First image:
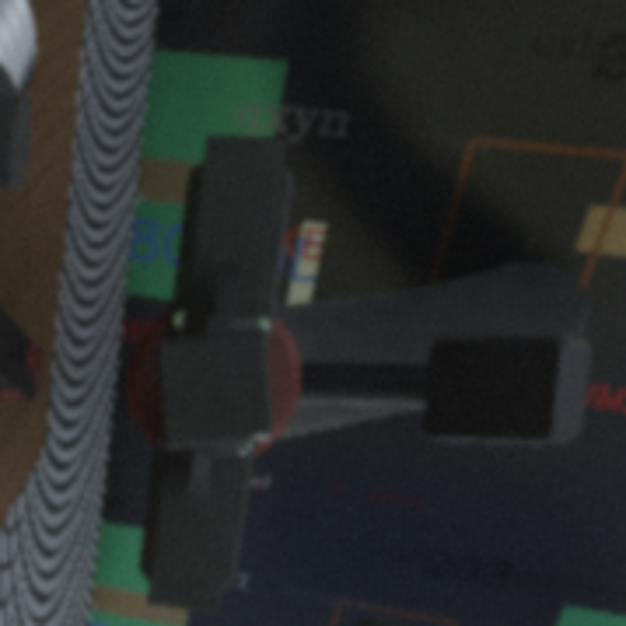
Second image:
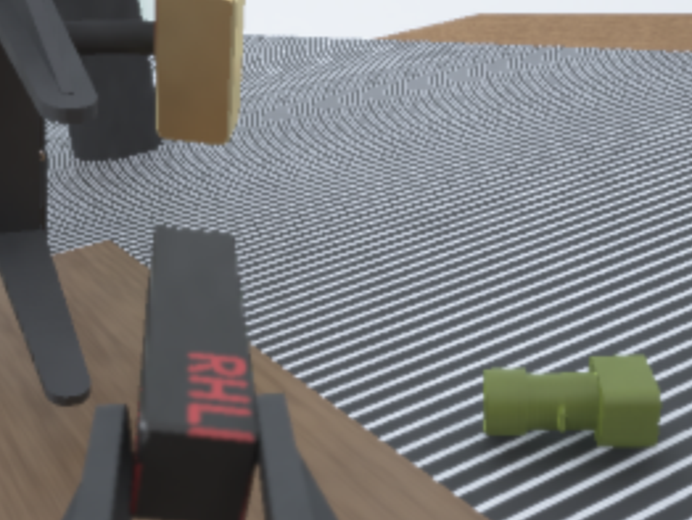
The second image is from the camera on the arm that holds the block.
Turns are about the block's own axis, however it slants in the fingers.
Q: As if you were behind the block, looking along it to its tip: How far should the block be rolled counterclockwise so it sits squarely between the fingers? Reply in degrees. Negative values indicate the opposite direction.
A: 12

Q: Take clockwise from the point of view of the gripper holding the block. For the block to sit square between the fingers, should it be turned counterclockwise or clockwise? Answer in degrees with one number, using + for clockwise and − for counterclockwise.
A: -12

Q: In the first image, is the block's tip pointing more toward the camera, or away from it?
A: toward
